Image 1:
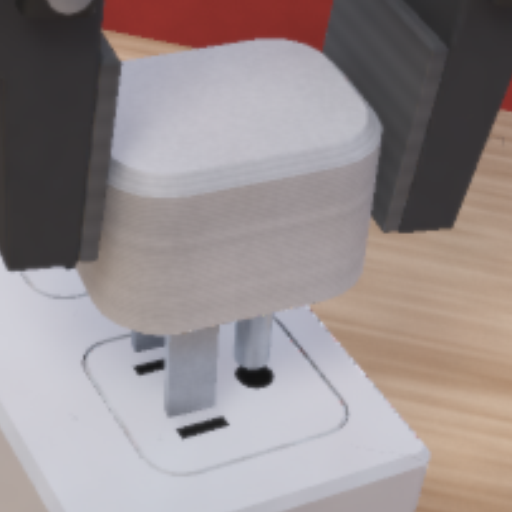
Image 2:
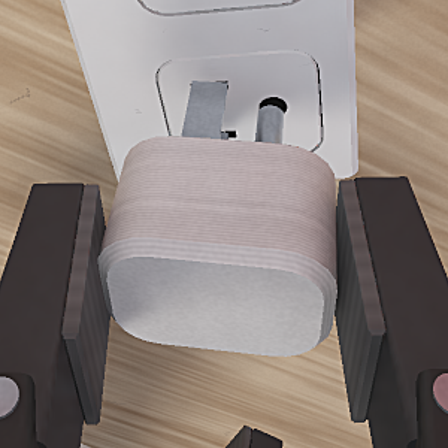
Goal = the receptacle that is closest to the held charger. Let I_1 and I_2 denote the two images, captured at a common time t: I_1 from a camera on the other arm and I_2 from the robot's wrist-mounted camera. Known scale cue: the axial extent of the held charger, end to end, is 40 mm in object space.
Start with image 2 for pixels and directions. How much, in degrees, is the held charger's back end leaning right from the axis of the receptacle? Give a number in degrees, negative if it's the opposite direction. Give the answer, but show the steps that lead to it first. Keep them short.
Tip at (238, 110)
30 mm back along its center line: (221, 248)
If it were straight, that would be at (236, 248)
The difference has a component of 14.4 px left
At about 6.56 px/mm, that's 14.4 / 6.56 = 2.2 mm
Its back end leans asin(2.2 / 30) = 4° that way, so its tip points right
Answer: -4
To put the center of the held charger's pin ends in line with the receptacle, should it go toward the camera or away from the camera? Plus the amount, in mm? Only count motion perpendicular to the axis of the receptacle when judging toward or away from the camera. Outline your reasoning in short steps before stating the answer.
Image 2: tip at (238, 110), receptacle at (241, 109)
Image 1: tip at (209, 369), receptacle at (215, 386)
Let g be the gap along the axis, d the offset away from image 2's camera, and s the offset to the right in image 2
s ≈ -0.5 mm
In image 2 it looks 0.2 mm out along the axis: 0.69 g + 0.72 d = 0.2
In image 1 it looks 2.1 mm out along the axis: 0.75 g - 0.6 d + 0.29 s = 2.1
Solving: g = 1.8 mm, d = -1.5 mm
Answer: away, 1.5 mm
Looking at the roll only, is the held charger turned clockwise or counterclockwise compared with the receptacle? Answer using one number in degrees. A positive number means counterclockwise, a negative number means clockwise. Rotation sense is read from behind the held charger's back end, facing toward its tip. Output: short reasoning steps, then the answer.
Across its tip, its midline runs from (194, 107) to (283, 113)
Matched to the receptacle, that would run from (195, 111) to (283, 110)
So it's rolled about 6° clockwise
Answer: -6
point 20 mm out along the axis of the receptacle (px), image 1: (232, 263)
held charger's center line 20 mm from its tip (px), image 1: (215, 247)
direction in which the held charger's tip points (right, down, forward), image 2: [0.14, -0.62, 0.77]
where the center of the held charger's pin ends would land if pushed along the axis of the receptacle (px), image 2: (238, 103)
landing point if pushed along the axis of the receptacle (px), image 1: (208, 379)
